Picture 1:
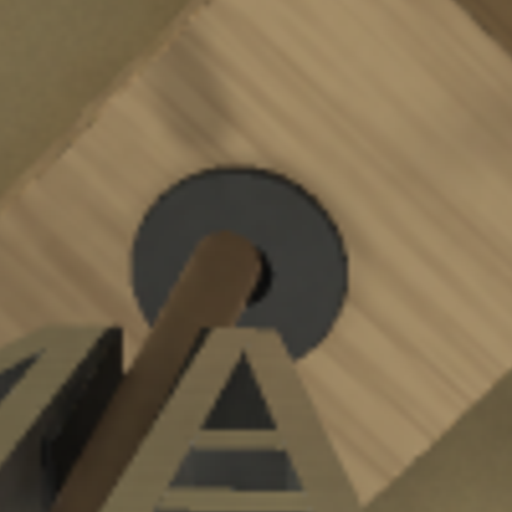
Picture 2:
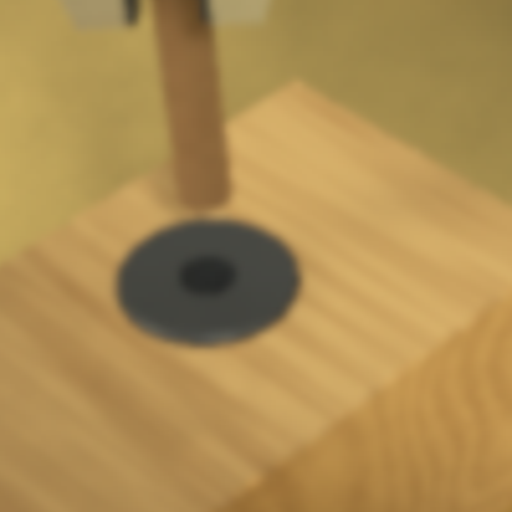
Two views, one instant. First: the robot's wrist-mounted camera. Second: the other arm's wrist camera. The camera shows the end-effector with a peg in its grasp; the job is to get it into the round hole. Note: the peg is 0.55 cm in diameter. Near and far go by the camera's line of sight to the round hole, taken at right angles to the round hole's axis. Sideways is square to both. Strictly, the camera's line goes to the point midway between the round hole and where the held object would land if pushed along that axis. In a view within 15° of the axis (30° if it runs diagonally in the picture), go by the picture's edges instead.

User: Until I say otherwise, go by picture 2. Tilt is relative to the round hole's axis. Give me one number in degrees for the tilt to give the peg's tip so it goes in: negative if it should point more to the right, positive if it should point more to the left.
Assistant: +2°

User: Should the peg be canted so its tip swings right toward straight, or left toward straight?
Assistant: Left

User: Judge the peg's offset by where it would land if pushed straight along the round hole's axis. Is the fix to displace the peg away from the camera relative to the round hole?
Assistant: No

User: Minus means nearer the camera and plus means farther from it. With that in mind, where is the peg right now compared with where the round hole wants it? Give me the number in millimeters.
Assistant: +3 mm
